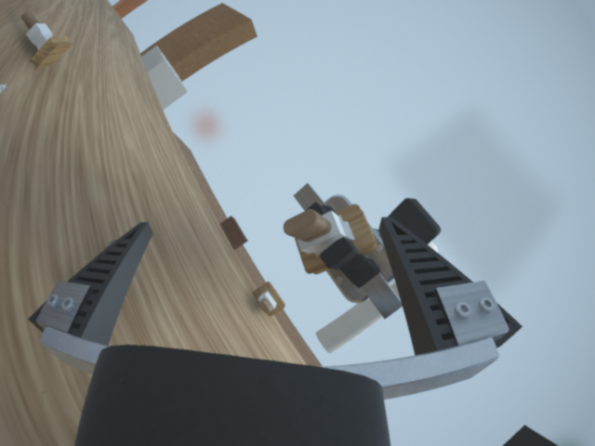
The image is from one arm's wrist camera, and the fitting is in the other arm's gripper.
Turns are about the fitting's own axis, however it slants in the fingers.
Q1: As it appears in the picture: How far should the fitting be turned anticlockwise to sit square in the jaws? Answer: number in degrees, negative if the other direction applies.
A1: 16
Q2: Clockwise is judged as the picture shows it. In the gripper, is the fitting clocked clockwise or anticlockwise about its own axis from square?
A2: clockwise
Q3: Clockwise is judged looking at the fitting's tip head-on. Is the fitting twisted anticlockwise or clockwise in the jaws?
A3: clockwise
